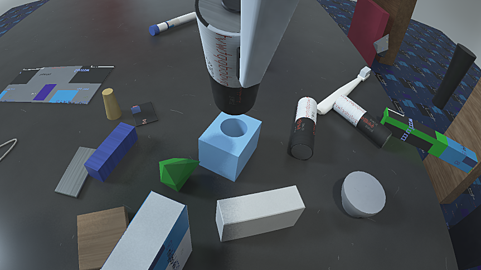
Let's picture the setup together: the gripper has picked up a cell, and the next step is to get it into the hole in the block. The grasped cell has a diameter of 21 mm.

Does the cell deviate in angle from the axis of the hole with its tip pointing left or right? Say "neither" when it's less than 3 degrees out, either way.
neither
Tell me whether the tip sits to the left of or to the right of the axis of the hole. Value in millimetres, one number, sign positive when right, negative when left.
-1.5
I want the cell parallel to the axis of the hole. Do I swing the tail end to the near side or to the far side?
Far side
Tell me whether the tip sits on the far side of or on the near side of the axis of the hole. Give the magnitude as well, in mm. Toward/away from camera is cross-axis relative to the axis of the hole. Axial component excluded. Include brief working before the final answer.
Tip at (234, 95), hole at (233, 127)
Gap along the axis ≈ 68.8 mm
Pushed straight in, it lands at (226, 176)
Its miss has a component of 49.5 px to the near side
Scale that way ≈ 1.02 px/mm
Offset = 49.5 / 1.02 = 48.5 mm
Answer: 48.5 mm to the near side
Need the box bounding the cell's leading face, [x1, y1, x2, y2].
[213, 76, 255, 115]
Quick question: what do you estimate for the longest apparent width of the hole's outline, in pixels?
27
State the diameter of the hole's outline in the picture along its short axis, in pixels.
19
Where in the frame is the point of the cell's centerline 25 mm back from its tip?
(235, 74)
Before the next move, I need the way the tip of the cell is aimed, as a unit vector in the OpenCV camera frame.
[0.11, 0.11, 0.99]
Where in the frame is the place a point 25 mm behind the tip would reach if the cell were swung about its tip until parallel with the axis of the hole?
(238, 50)
